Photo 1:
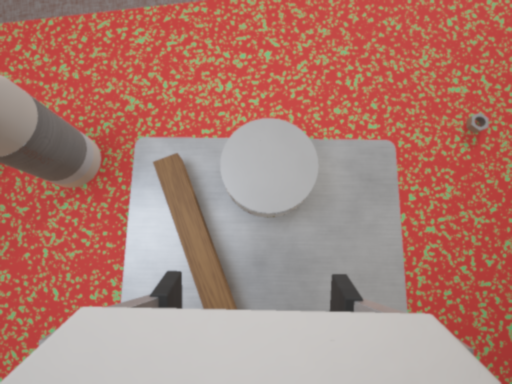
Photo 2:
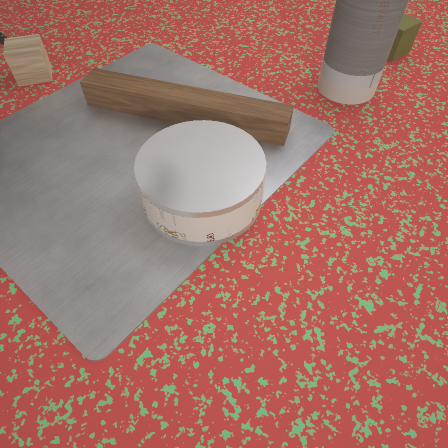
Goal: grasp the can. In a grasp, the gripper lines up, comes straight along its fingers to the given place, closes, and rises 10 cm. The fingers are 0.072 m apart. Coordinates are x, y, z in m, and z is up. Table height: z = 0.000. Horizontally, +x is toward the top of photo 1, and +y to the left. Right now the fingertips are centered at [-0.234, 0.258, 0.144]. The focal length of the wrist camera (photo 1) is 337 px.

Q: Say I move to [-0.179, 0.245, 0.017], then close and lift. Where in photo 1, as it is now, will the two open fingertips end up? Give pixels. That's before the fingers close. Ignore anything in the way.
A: [230, 216] and [311, 217]

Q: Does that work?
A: No

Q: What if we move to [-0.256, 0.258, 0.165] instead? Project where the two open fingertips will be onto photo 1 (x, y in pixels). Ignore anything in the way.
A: [169, 353] and [342, 357]

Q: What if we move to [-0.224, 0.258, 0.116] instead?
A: [194, 272] and [318, 275]

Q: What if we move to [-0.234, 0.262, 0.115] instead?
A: [186, 290] and [311, 292]

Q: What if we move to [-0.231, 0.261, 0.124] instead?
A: [184, 285] and [315, 288]

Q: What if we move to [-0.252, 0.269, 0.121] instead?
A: [170, 324] and [301, 327]

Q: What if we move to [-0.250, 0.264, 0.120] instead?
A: [179, 320] and [309, 322]

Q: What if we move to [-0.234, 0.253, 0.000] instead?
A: [221, 279] and [301, 280]

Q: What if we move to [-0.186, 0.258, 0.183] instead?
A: [167, 181] and [344, 184]
